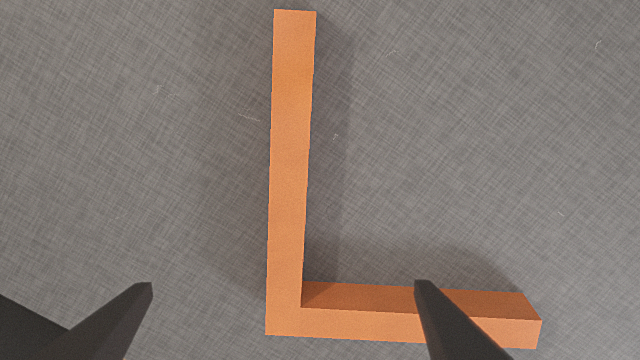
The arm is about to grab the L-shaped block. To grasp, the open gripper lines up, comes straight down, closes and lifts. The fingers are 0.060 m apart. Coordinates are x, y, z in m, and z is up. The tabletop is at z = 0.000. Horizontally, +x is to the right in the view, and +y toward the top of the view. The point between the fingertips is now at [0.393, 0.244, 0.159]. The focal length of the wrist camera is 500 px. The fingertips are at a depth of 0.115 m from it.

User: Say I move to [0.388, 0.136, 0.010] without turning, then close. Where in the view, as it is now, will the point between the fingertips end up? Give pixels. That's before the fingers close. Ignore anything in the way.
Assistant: [297, 314]

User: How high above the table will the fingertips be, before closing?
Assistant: 0.010 m

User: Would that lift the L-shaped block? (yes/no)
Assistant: no

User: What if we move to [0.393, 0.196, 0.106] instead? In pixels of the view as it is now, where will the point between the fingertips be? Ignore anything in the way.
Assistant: [297, 327]

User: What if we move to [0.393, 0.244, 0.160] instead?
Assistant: [282, 289]
